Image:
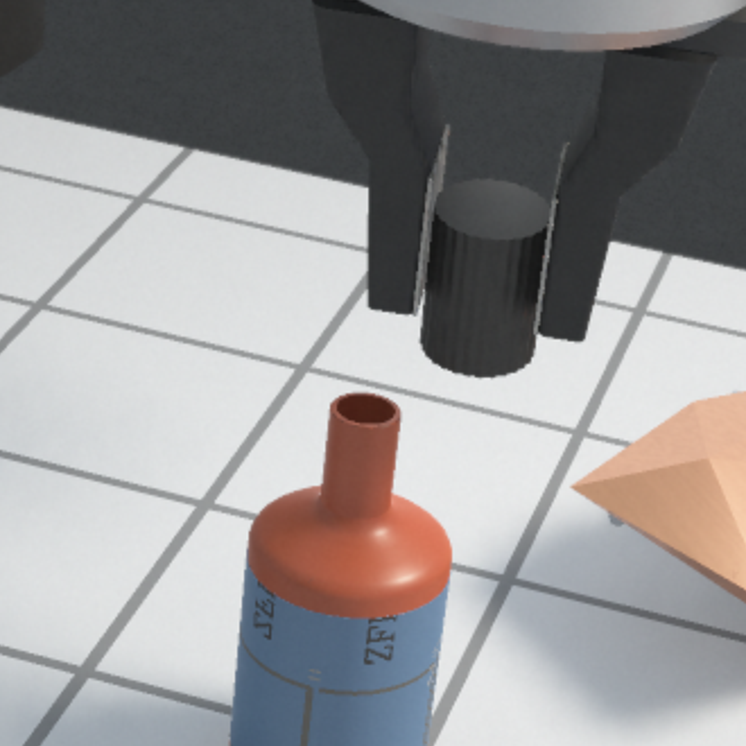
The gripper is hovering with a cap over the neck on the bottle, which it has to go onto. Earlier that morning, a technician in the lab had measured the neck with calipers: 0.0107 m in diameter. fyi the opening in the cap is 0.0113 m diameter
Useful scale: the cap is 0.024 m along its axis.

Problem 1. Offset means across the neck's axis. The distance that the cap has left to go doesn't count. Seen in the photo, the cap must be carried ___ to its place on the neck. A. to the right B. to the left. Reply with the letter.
B

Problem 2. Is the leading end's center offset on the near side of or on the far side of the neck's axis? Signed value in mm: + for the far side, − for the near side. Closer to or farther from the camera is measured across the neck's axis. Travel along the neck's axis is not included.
7

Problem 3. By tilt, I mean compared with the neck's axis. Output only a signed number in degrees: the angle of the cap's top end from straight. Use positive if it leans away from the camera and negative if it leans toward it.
-5

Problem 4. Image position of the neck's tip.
(365, 409)

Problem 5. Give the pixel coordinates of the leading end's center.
(477, 345)

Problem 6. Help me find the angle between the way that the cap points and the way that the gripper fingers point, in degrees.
3 degrees

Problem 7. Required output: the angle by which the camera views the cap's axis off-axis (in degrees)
57 degrees

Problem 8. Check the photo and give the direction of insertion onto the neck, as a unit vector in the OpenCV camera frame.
[-0.10, 0.87, 0.48]

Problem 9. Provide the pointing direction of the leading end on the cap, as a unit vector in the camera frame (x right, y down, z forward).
[-0.08, 0.83, 0.56]

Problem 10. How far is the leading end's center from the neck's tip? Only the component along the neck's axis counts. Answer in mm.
9 mm

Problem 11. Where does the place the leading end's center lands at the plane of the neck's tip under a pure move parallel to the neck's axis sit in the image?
(470, 399)

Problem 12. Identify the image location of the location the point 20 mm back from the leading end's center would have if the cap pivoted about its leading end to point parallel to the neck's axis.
(493, 224)

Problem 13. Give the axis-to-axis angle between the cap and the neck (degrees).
5 degrees
